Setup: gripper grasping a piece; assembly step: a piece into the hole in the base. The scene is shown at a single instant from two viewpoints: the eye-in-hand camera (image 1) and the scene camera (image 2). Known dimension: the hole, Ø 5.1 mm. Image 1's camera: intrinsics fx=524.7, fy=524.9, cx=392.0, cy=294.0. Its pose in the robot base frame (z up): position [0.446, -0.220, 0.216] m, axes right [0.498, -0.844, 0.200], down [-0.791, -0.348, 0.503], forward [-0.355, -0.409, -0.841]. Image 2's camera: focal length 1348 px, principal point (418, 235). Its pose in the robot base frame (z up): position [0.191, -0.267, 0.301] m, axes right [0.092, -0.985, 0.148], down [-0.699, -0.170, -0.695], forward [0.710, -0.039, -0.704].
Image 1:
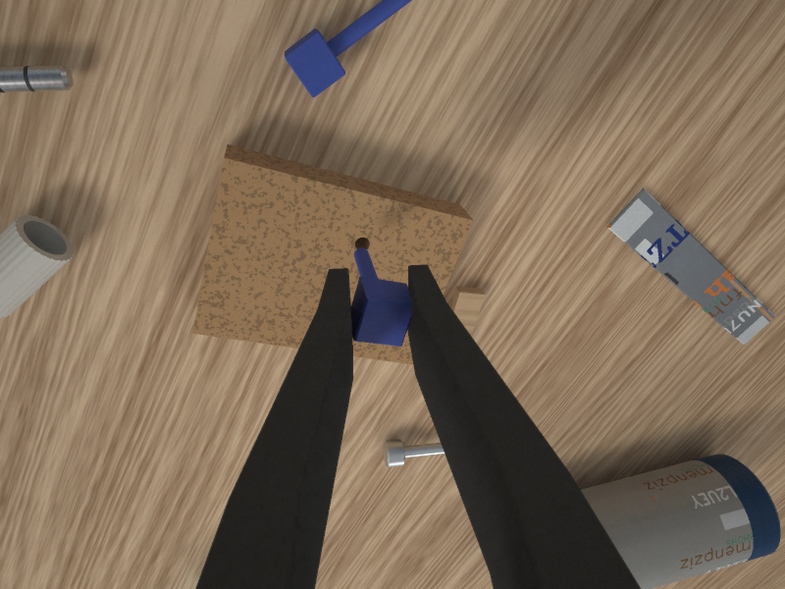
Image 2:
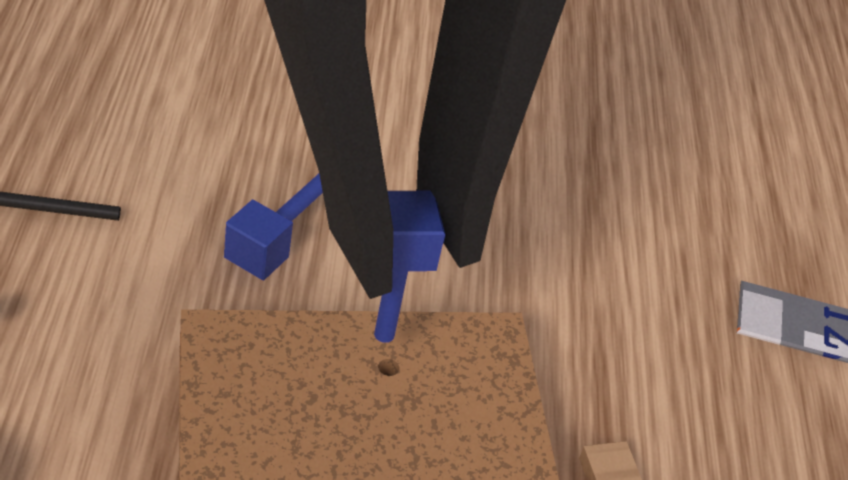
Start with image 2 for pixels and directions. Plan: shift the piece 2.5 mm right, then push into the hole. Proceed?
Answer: Yes. It's already straight, so go ahead.

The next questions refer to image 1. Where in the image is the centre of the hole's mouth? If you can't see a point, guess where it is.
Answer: (362, 244)

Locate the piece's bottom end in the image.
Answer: (361, 254)

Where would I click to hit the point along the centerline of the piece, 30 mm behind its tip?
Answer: (378, 303)

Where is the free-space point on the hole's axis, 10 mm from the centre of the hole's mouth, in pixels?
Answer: (367, 257)

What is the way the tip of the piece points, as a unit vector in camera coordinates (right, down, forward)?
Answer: [-0.20, -0.50, 0.84]

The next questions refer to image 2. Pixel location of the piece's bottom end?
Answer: (384, 334)

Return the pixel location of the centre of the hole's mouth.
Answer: (388, 367)

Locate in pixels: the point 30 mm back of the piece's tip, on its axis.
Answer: (402, 243)

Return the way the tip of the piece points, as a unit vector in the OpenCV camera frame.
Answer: [-0.15, 0.69, 0.70]

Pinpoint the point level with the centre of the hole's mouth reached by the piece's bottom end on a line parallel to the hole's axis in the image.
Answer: (378, 364)

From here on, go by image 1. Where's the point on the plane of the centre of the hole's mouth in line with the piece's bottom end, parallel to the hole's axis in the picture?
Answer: (356, 240)

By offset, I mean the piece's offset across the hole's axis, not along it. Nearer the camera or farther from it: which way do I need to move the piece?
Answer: Farther from it.
